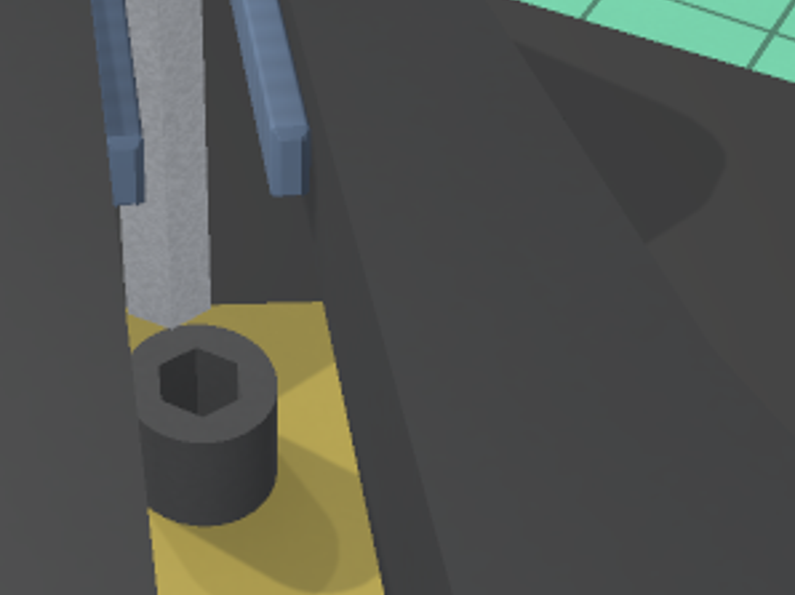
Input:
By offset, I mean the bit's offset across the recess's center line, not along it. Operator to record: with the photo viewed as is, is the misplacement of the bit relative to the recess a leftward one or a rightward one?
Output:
Leftward
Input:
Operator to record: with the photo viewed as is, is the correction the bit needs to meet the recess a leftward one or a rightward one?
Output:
Rightward
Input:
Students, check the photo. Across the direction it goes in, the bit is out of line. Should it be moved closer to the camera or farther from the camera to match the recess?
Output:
Farther
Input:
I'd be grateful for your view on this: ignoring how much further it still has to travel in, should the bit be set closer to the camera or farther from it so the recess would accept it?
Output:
farther
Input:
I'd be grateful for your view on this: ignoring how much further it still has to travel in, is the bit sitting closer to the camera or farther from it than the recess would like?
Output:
closer
